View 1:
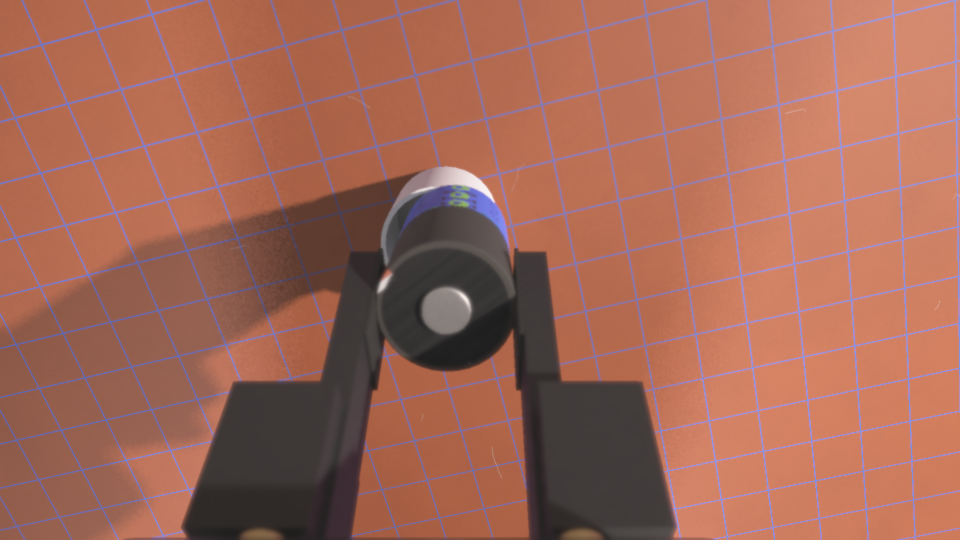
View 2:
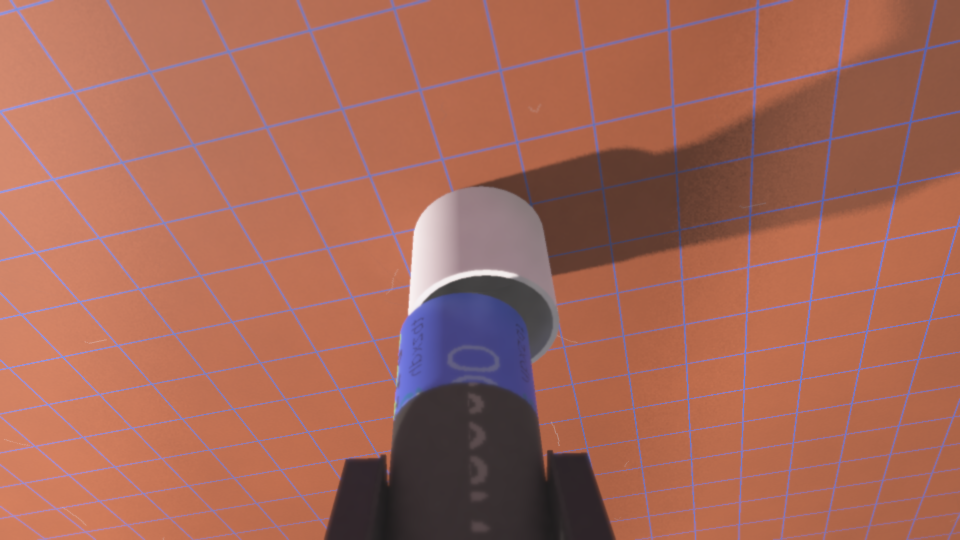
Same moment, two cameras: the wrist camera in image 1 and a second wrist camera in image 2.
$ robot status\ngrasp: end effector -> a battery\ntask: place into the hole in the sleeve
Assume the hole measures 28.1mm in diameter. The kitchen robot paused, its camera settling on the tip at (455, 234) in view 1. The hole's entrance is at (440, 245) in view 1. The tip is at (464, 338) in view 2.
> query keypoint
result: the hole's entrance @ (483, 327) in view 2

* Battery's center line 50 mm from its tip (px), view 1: (446, 309)
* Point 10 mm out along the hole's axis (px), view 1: (437, 257)
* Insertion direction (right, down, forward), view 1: [0.00, -0.32, 0.95]
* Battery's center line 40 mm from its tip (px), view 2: (468, 523)
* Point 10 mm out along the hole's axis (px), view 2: (485, 365)
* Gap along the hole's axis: 0.2 mm
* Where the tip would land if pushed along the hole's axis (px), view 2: (464, 338)
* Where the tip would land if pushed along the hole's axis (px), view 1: (455, 234)

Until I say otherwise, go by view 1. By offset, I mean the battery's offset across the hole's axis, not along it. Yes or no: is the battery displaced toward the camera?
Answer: Yes

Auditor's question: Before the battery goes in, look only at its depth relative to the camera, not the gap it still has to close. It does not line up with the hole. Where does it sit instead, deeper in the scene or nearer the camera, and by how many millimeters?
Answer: Nearer the camera, 3.5 mm

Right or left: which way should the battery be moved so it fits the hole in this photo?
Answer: left

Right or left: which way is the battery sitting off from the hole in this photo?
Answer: right

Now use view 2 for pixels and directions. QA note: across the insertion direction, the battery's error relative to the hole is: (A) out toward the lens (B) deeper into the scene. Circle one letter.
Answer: B
